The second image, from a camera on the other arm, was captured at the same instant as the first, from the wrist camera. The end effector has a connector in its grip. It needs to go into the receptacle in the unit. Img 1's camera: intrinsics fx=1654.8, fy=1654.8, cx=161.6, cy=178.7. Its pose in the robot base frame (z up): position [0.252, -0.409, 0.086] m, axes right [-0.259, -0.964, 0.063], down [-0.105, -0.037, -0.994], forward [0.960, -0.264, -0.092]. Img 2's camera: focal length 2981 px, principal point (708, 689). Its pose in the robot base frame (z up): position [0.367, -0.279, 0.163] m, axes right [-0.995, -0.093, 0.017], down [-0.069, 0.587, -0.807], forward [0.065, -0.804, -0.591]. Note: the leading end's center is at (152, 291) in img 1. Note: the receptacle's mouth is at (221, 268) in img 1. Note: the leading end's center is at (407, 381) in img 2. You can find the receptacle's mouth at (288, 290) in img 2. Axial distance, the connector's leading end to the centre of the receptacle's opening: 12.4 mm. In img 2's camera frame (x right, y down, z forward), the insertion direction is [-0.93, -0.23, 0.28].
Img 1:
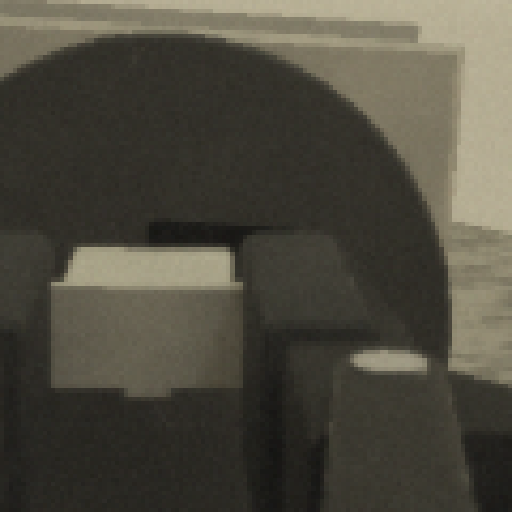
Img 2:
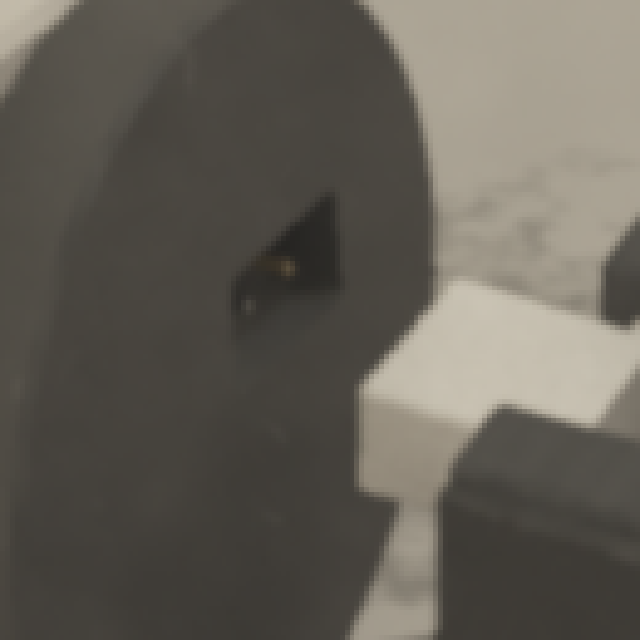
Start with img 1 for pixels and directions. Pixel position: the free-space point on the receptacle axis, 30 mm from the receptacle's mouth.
(229, 319)

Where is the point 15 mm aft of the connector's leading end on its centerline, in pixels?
(147, 337)

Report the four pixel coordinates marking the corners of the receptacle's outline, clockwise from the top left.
(147, 219), (300, 229), (294, 316), (142, 306)

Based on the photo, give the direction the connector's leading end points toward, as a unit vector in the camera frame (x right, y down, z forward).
[0.02, -0.20, 0.98]

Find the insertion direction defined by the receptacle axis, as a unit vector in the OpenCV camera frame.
[0.01, -0.09, 1.00]

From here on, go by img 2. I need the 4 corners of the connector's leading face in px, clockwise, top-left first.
(458, 273), (453, 374), (355, 491), (357, 388)

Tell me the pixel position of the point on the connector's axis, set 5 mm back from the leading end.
(475, 403)

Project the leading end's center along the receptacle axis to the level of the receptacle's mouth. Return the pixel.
(242, 345)

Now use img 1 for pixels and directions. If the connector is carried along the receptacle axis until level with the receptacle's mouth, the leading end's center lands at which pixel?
(154, 272)

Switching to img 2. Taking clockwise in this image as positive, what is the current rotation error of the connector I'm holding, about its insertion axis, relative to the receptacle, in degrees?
-4°

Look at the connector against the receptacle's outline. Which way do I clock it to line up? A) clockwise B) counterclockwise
A

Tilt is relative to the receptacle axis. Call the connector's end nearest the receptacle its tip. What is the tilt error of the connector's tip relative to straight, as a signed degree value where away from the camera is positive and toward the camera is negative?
-3°

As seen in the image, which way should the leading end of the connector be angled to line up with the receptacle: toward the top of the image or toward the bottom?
bottom

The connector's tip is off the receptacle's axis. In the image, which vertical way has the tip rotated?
Up

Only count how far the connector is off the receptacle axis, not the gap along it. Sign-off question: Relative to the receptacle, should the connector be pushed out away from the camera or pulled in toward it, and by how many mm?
Out away from the camera, 5.2 mm

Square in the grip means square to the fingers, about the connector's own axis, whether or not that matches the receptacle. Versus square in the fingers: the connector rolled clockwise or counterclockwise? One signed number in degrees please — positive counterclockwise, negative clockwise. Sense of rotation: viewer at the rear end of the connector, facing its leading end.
0

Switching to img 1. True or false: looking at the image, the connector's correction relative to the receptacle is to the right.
True

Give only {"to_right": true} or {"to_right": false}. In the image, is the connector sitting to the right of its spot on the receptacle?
{"to_right": false}

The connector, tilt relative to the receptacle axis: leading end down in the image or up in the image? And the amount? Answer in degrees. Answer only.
up, 6°

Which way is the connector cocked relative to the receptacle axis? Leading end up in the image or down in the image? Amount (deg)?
up, 6°
